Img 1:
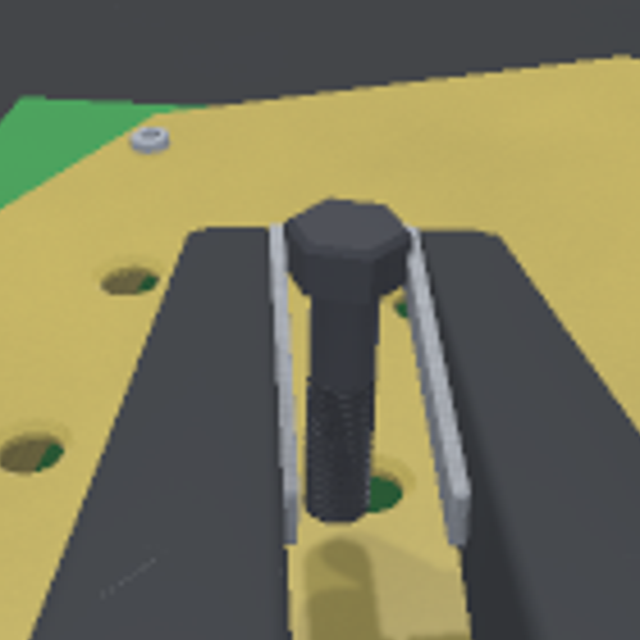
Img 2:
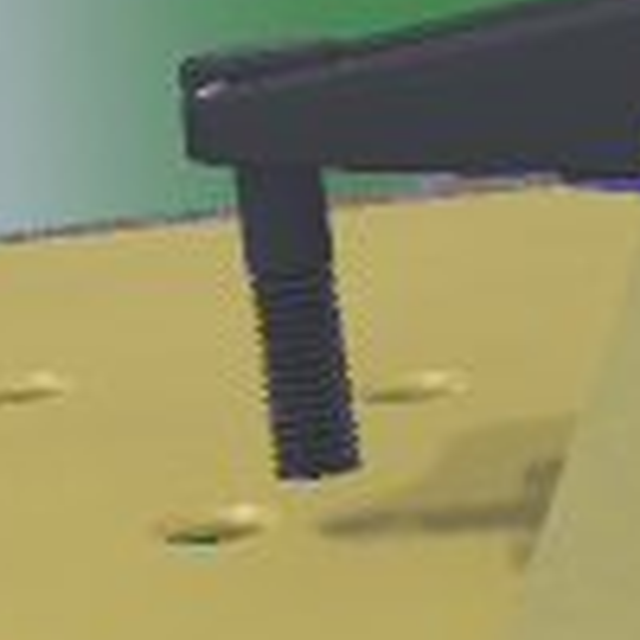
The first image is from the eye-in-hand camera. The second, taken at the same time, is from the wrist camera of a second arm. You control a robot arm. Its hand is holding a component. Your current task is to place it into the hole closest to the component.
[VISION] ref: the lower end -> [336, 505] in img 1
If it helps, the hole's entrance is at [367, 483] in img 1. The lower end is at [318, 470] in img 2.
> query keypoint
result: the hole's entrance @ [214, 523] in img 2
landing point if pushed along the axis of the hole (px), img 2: [325, 528]
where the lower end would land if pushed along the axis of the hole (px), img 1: [338, 541]
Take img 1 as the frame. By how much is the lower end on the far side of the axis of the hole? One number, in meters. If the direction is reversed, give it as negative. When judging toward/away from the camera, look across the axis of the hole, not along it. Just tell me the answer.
-0.0081
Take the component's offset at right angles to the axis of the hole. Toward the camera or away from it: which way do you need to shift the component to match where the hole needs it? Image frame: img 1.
Away
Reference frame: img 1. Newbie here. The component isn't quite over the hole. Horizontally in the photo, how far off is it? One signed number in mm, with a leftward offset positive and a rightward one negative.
+2.9 mm
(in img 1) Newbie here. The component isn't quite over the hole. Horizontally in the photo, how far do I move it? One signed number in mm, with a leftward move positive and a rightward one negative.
-2.9 mm
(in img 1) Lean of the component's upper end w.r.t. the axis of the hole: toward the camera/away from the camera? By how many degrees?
away, 2 deg
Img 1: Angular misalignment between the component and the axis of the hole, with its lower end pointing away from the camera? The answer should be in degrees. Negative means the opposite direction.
-2
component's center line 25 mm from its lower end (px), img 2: [267, 96]
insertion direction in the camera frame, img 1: [0.08, 0.89, 0.45]
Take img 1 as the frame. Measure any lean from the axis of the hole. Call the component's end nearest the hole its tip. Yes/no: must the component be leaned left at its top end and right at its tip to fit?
yes
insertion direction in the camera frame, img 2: [0.07, 0.97, 0.24]
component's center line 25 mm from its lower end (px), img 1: [347, 258]
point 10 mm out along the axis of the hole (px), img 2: [196, 380]
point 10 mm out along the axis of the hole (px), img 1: [363, 395]
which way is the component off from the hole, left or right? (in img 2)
right
